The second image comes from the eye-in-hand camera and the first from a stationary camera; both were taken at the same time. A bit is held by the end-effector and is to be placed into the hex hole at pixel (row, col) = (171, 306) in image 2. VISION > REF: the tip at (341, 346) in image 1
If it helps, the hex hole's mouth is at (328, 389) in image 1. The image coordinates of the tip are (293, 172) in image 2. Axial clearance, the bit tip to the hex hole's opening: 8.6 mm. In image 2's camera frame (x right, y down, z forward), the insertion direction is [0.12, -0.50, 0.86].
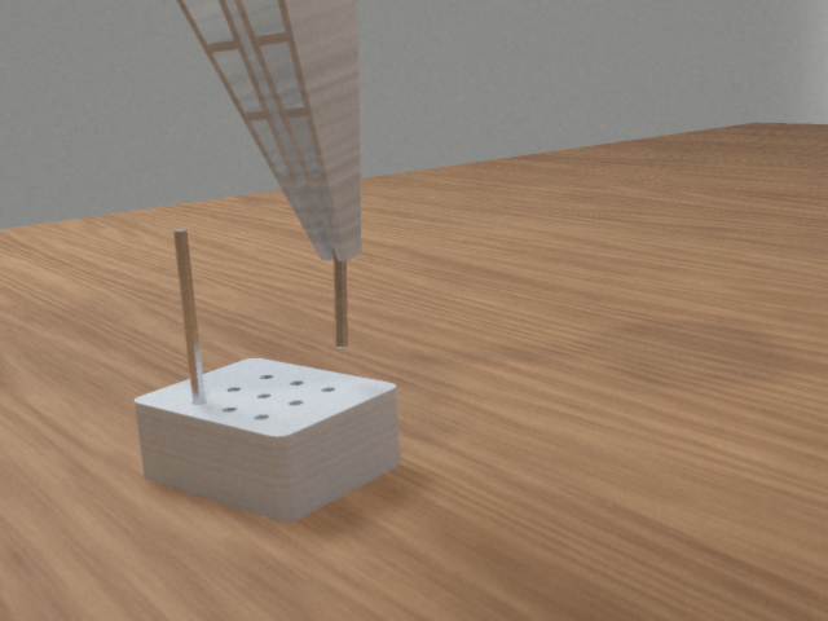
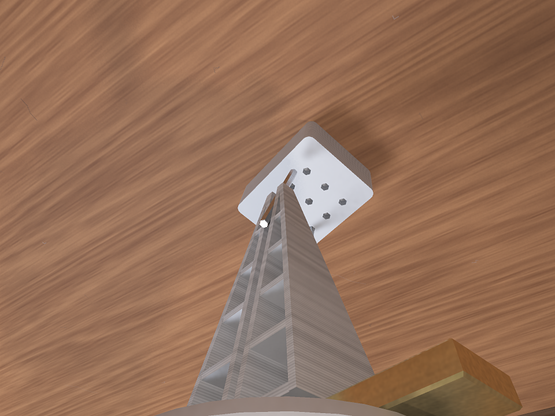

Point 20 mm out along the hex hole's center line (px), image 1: (321, 304)
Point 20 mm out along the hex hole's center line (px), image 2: (303, 194)
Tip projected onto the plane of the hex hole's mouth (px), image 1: (344, 382)
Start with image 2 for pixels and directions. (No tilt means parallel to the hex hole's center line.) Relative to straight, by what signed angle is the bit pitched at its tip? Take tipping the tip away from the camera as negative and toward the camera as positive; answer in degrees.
-2°
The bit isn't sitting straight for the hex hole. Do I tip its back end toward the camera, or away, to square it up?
Away
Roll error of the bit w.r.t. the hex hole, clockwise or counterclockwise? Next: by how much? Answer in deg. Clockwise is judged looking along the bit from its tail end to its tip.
Unclear from this view: somewhere between 19 deg clockwise and 12 deg counterclockwise. I'd look again from closer, or from another side.
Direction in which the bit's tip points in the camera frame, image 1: [0.01, 0.99, 0.11]
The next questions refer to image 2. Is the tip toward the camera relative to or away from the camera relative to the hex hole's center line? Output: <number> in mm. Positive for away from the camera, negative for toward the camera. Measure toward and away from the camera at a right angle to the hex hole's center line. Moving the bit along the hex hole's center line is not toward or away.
-2.8
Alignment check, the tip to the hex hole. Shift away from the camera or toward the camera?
Away
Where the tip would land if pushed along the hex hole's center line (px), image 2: (295, 163)
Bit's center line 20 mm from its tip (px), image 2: (281, 193)
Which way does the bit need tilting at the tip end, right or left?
Left
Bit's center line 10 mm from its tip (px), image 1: (340, 302)
